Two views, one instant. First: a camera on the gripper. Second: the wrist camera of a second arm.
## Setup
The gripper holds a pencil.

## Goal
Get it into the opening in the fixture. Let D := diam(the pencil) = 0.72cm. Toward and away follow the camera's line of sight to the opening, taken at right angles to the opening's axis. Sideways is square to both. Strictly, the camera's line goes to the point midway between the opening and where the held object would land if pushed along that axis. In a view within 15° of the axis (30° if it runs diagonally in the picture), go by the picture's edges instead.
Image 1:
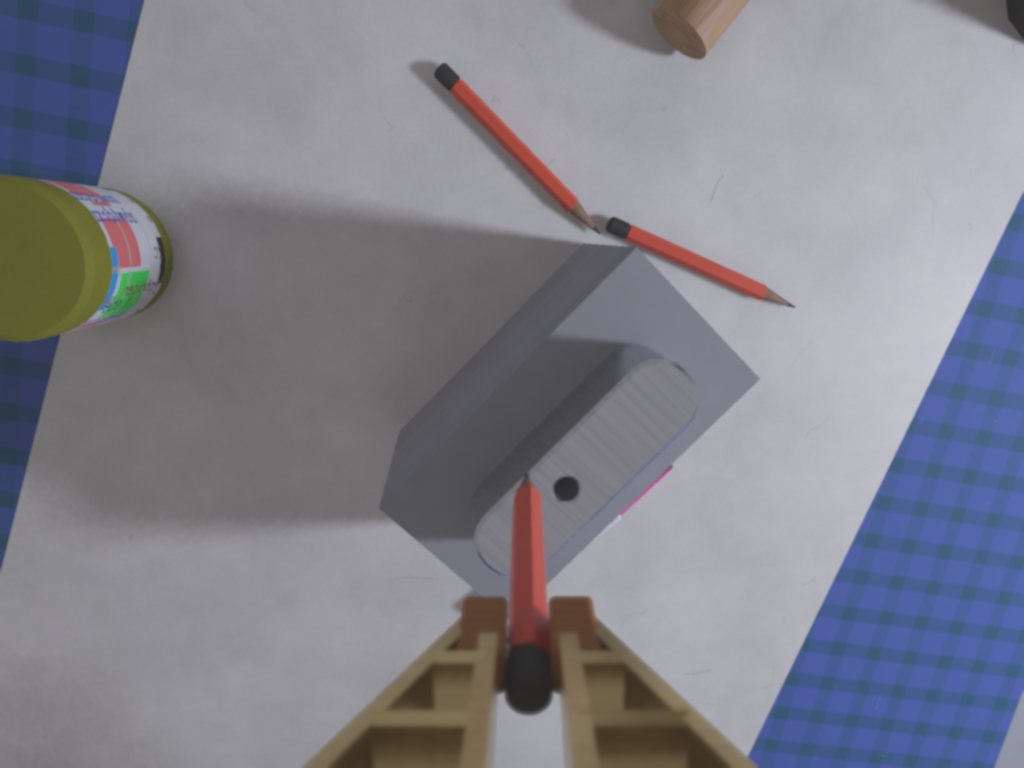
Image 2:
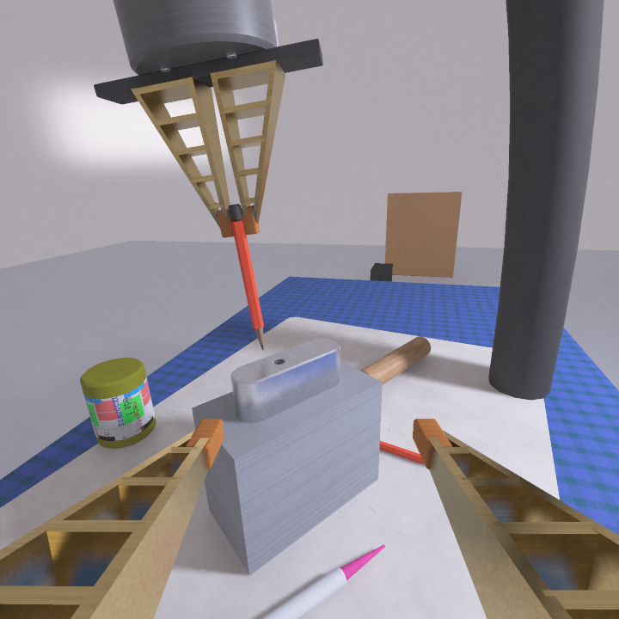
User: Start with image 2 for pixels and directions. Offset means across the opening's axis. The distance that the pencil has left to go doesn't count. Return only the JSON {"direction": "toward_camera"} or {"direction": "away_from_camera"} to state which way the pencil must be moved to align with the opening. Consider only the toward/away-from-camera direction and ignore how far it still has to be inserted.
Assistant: {"direction": "toward_camera"}
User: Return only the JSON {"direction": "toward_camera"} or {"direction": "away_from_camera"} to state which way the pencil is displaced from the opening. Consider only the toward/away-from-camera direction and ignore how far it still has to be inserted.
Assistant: {"direction": "away_from_camera"}
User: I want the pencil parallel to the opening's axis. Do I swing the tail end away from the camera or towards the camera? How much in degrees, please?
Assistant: towards, 1 degree
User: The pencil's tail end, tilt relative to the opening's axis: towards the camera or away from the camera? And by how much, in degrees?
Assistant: away, 1 degree
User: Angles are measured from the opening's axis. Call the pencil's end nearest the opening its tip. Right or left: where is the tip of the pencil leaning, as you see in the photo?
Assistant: right
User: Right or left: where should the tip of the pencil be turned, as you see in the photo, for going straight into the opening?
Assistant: left
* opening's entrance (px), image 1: [566, 490]
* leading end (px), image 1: [526, 474]
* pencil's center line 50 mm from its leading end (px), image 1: [527, 558]
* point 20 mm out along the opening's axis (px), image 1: [579, 518]
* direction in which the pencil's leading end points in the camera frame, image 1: [0.02, -0.22, 0.97]
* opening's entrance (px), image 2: [279, 361]
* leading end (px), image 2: [263, 350]
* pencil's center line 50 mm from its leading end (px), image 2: [248, 277]
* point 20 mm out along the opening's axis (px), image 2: [277, 332]
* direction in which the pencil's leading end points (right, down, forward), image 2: [0.14, 0.93, 0.33]
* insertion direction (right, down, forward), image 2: [0.03, 0.94, 0.34]
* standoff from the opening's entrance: 4.2 mm
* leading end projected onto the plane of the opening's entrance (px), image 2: [263, 355]
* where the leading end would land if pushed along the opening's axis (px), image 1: [525, 469]
